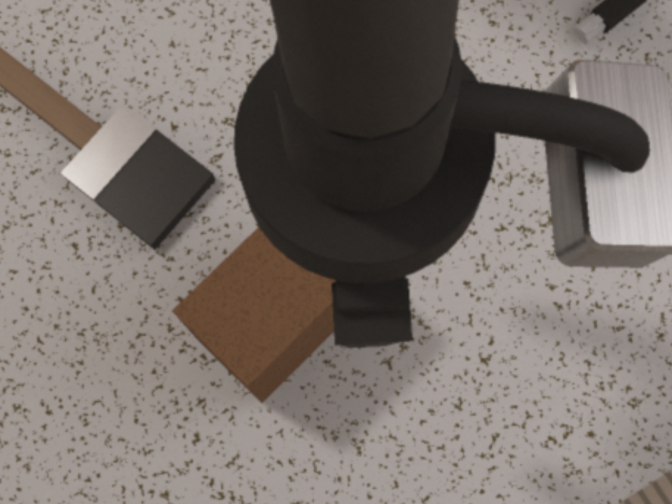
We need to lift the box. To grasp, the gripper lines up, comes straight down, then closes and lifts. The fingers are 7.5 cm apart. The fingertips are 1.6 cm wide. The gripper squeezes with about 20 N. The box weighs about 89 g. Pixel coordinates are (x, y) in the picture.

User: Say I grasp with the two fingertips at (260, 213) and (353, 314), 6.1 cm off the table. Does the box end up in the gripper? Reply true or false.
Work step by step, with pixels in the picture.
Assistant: Way in: clear.
The fingers overlap it by 1.6 cm from their tips.
Width at the pads: 5.6 cm
Once gripped, the pads press on it head-on.
Weight: about 89 g
Center of mass: (273, 307), 2.6 cm horizontally from the middle of where it's gripped
The pads can hold that.
Answer: true
